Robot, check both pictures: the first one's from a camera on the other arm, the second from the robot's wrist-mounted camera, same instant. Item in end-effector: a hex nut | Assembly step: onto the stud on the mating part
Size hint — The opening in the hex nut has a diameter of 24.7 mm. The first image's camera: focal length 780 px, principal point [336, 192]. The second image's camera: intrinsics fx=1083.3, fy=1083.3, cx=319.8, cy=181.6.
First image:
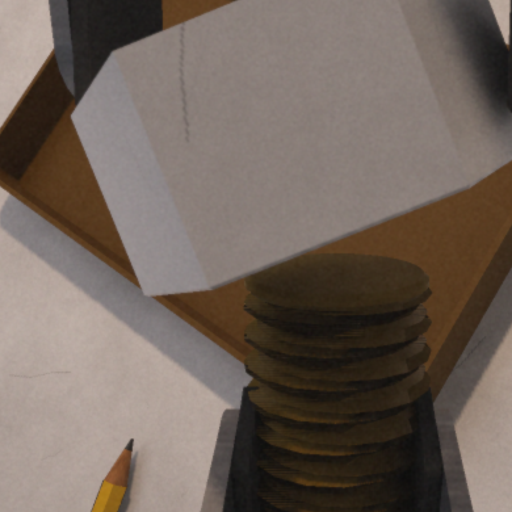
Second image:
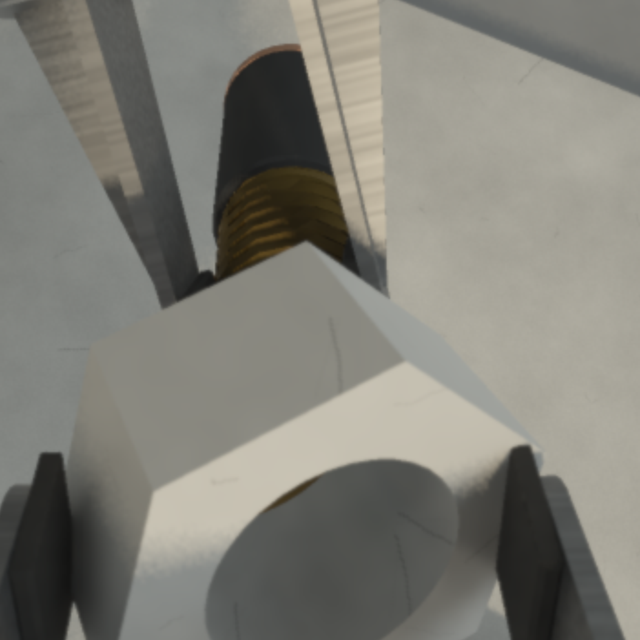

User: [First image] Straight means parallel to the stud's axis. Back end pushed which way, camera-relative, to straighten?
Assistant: Toward the camera.

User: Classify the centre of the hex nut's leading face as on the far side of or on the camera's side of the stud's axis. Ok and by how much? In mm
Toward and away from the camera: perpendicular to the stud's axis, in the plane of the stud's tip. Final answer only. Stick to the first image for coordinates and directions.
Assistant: 15.5 mm to the camera's side

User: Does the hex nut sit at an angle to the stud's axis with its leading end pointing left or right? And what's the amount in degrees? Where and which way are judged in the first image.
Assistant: 22° right

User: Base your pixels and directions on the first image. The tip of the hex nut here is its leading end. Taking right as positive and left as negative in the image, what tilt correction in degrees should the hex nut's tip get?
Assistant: -22°

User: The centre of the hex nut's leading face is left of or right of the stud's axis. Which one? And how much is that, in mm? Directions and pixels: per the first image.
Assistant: 0.6 mm right
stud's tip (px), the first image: [336, 271]
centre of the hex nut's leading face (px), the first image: [342, 219]
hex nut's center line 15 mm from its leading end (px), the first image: [288, 84]
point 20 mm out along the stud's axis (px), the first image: [336, 110]
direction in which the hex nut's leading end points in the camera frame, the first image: [0.37, 0.93, 0.04]
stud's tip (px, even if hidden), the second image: [297, 469]
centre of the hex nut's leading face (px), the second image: [254, 428]
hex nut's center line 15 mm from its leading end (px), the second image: [312, 528]
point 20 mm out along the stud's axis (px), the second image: [299, 611]
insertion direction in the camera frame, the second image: [-0.03, -0.49, 0.87]
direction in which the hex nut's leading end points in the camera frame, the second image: [-0.41, -0.44, 0.80]
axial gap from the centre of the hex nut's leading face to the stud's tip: 9.2 mm
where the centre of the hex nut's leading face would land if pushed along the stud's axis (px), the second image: [256, 370]
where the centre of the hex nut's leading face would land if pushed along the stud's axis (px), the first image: [342, 306]

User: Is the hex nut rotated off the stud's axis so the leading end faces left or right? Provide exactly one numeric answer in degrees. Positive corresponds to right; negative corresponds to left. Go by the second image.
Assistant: -22

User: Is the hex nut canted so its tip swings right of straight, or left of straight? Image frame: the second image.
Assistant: Left
